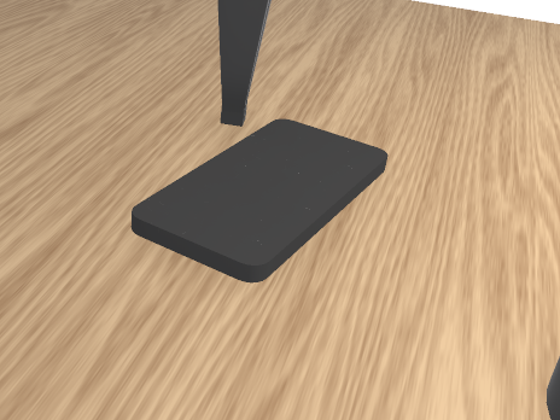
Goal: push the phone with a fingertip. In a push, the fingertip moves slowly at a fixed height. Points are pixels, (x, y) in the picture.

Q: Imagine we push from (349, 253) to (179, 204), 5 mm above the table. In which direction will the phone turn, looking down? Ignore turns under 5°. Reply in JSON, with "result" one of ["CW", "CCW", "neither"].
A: {"result": "CW"}
